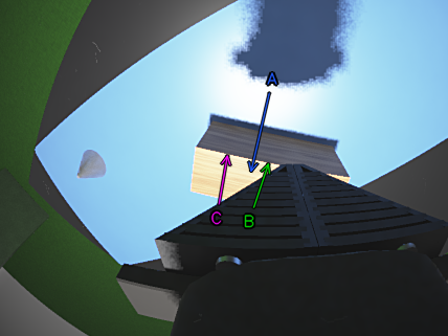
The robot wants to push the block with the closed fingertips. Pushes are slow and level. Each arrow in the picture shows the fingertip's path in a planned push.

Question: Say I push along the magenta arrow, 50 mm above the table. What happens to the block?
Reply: It slides, and turns clockwise by about 35° (seen from above).
